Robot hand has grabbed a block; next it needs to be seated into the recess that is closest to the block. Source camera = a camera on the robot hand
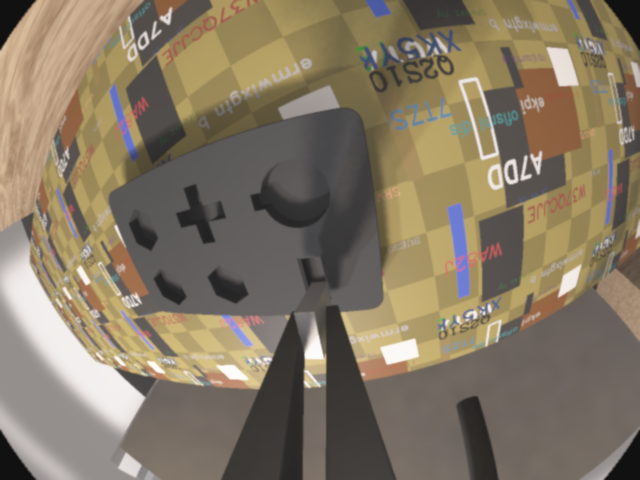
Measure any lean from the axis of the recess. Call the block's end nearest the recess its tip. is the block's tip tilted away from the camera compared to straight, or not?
yes

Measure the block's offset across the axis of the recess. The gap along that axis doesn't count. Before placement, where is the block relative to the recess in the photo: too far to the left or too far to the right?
It's too far to the right.

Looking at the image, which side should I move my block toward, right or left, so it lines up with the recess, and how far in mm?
Left, 9 mm

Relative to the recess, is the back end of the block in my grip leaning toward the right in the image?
No

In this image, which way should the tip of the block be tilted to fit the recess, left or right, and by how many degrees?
Left, 6 degrees

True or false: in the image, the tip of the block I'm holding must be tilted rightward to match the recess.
False

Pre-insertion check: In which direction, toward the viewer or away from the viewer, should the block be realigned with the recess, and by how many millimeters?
Toward the viewer, 9 mm

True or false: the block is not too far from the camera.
False

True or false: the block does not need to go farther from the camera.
True
